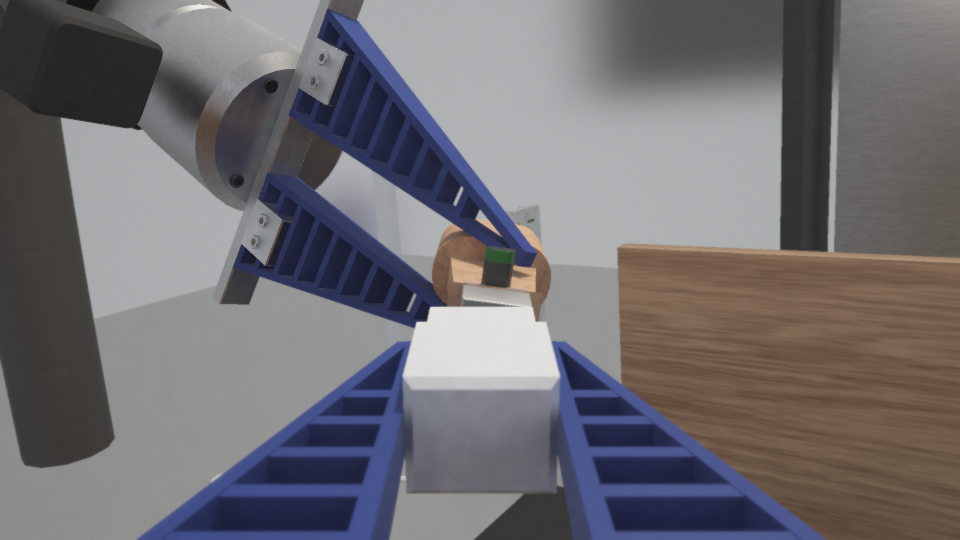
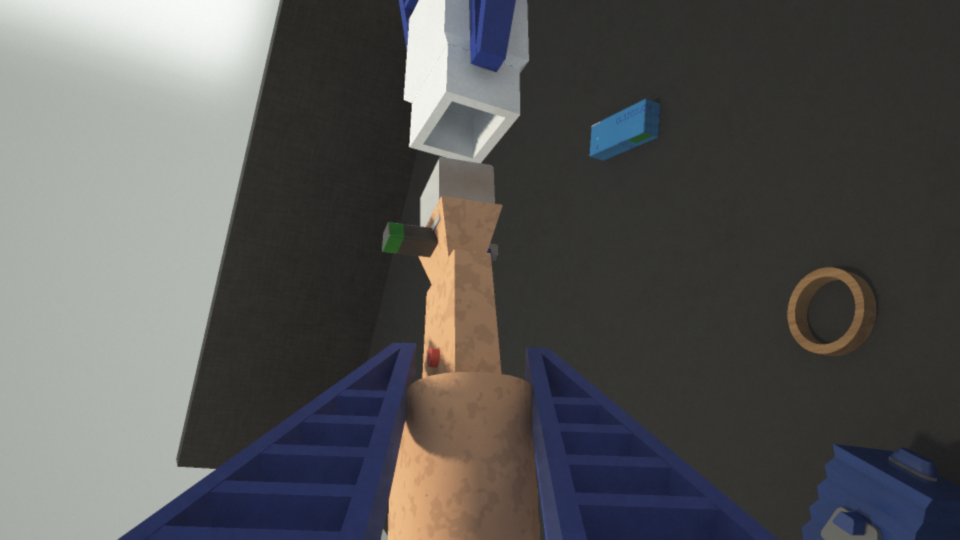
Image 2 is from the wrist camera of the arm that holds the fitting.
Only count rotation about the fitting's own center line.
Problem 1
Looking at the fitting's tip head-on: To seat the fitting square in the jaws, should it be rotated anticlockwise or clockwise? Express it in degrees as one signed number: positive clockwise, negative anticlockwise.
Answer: 17
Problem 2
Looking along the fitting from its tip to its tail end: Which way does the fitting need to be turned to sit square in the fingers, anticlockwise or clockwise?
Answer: Clockwise
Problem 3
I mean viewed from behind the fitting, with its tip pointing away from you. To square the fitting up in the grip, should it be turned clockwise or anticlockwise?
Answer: Anticlockwise
